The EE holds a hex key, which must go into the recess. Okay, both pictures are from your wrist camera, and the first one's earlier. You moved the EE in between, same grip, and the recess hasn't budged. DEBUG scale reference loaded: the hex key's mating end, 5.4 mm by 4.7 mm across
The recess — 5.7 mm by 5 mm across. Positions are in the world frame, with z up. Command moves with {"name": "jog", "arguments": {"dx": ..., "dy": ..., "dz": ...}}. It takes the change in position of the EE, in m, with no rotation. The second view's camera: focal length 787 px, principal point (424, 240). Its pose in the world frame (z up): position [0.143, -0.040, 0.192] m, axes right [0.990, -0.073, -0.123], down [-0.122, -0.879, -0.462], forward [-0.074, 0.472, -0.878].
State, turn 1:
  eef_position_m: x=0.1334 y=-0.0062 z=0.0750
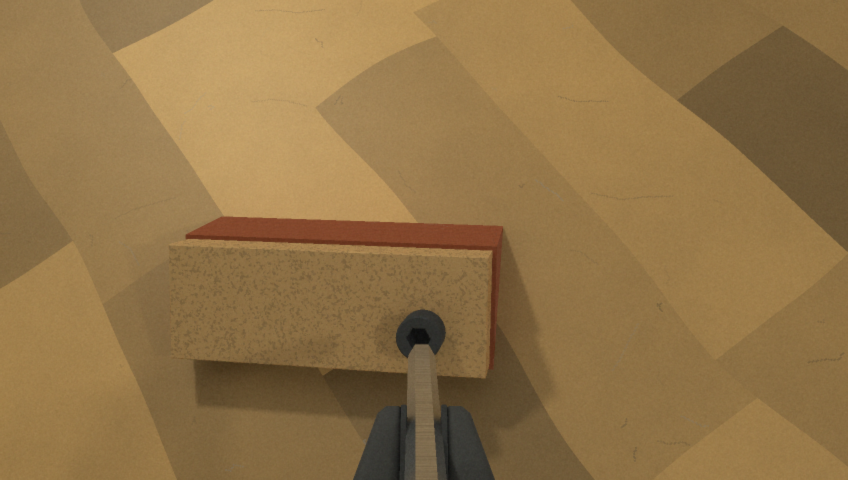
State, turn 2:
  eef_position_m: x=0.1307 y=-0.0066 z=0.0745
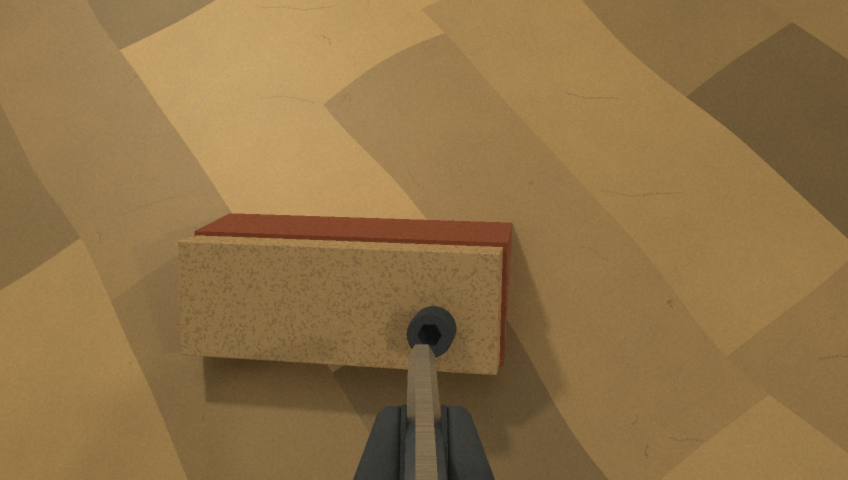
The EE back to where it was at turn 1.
{"name": "jog", "arguments": {"dx": 0.0027, "dy": 0.0004, "dz": 0.0005}}
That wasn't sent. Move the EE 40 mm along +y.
{"name": "jog", "arguments": {"dx": 0.0000, "dy": 0.0400, "dz": 0.0000}}
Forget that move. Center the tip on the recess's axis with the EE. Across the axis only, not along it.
{"name": "jog", "arguments": {"dx": -0.0021, "dy": -0.0009, "dz": -0.0009}}
